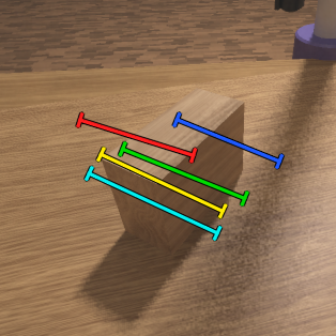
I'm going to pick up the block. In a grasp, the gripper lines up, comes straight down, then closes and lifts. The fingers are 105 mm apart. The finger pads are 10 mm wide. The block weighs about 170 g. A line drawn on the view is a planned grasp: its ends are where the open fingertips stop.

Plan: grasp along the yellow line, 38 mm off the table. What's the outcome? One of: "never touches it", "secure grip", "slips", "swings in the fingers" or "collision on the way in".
secure grip
